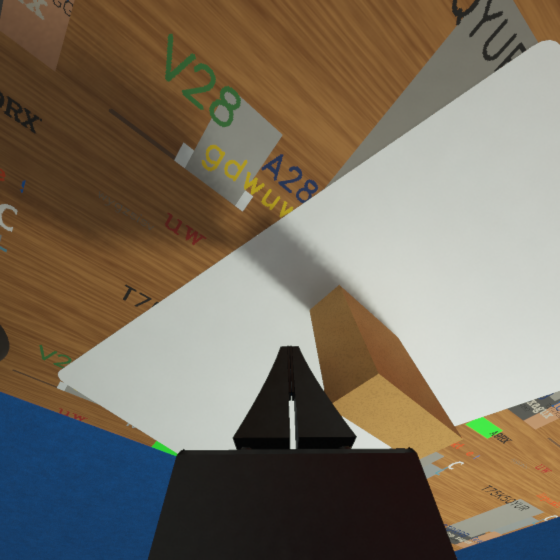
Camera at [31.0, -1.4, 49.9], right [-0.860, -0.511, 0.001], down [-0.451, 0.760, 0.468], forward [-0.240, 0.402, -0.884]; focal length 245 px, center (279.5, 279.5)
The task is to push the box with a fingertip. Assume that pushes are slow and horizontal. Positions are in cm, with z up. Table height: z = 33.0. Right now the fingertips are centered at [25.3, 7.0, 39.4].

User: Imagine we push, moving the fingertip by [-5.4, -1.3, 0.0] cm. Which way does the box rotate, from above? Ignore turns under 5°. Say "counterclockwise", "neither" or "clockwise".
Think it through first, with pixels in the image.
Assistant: The push goes from [289, 349] to [377, 370].
In the image, it goes mostly right.
The center of mass is at [372, 363]. Projected to the push's height, it's at [382, 387].
The push's line passes above the center of mass.
Pushing right, above the center of mass, turns it clockwise.
Answer: clockwise
